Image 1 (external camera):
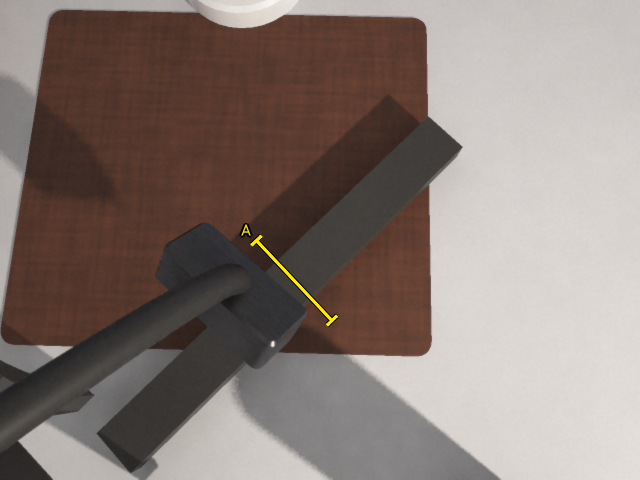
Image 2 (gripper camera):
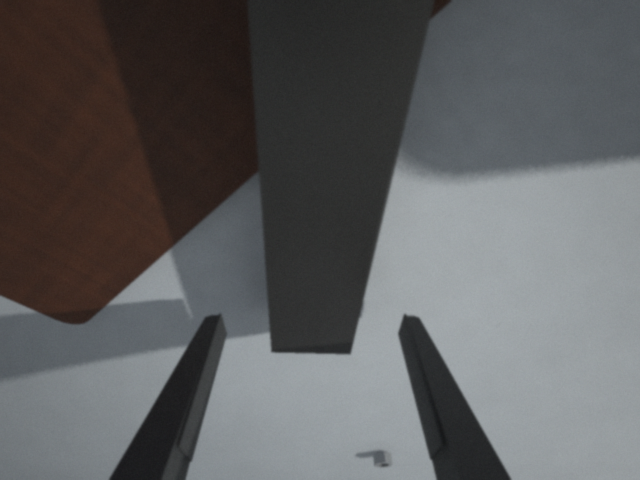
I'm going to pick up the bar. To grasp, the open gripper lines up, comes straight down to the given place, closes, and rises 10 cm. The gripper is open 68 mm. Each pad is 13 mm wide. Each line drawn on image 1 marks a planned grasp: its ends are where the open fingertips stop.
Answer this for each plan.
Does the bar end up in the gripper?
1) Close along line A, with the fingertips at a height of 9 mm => Yes
